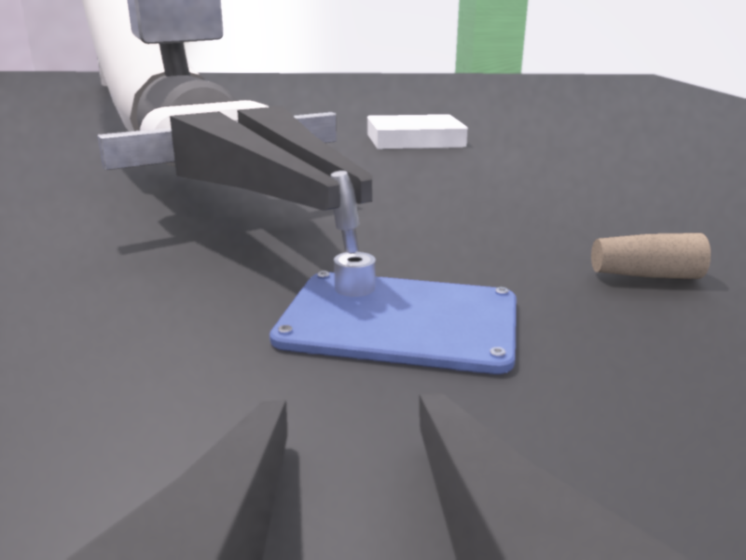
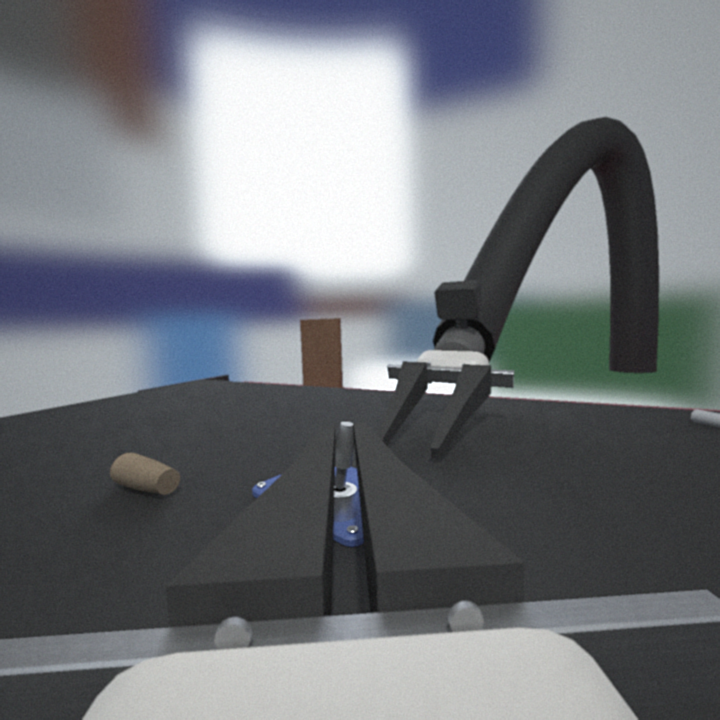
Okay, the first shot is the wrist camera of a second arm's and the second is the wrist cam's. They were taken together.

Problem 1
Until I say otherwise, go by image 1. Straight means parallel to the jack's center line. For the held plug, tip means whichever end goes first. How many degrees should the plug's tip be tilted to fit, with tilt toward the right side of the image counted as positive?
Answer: -8°

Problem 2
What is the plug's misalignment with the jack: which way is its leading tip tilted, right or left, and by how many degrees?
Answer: Right, 8 degrees

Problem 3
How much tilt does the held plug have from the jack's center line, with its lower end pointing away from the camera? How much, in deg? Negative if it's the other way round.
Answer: 2

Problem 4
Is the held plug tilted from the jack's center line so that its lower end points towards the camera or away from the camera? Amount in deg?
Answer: 2 deg away

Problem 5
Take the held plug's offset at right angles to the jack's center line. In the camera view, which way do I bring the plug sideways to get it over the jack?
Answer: To the right

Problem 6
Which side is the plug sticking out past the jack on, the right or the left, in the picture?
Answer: left

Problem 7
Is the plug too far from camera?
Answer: Yes

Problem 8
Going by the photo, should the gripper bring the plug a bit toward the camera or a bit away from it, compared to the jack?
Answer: A bit toward the camera, 1.8 mm.
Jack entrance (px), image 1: (354, 259)
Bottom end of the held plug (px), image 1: (352, 252)
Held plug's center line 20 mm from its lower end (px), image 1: (343, 202)
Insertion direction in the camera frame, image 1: [-0.01, 0.91, 0.41]
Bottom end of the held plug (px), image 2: (339, 486)
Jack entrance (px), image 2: (340, 489)
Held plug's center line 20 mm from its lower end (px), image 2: (344, 446)
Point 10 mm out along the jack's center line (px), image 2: (339, 469)
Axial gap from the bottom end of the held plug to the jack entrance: 2.4 mm
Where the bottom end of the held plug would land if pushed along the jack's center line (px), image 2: (339, 491)
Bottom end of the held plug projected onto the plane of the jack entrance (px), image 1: (352, 257)
